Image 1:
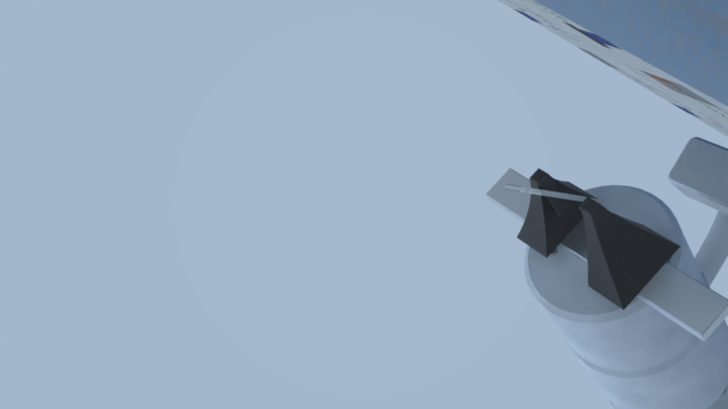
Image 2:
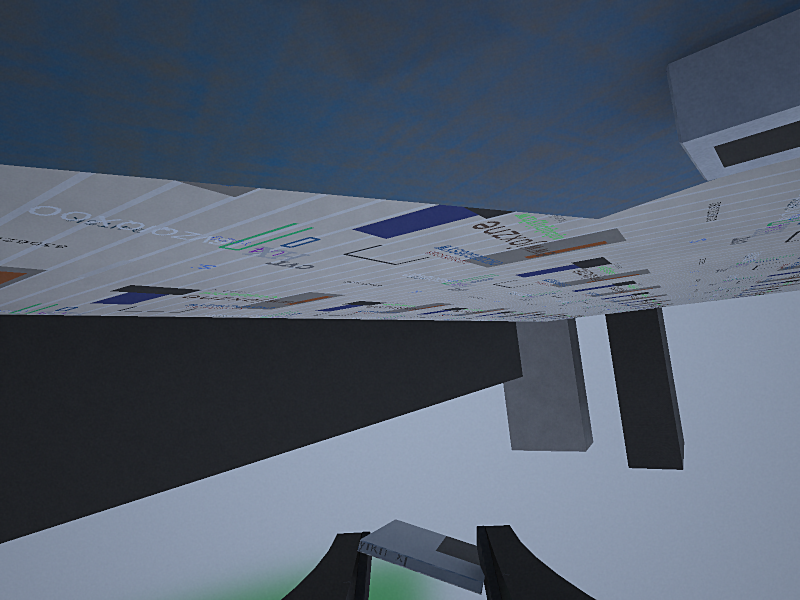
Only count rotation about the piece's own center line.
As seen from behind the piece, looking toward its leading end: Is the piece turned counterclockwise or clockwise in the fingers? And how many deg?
17.9° clockwise
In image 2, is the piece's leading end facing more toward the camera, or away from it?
Away
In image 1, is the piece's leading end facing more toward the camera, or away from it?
Toward
